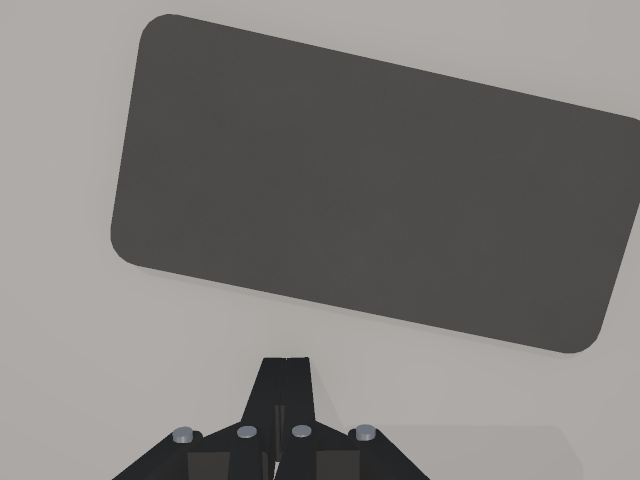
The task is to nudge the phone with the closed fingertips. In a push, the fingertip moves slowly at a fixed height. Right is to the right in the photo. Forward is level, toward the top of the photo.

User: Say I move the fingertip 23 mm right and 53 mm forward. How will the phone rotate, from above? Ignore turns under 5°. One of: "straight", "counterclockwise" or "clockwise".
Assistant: straight
